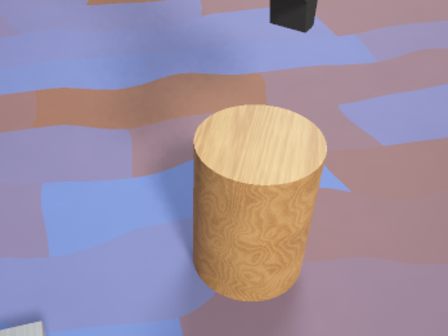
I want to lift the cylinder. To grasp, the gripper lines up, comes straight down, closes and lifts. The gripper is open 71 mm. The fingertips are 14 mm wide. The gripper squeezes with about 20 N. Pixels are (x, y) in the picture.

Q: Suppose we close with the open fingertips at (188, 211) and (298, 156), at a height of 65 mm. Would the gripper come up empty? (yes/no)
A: yes
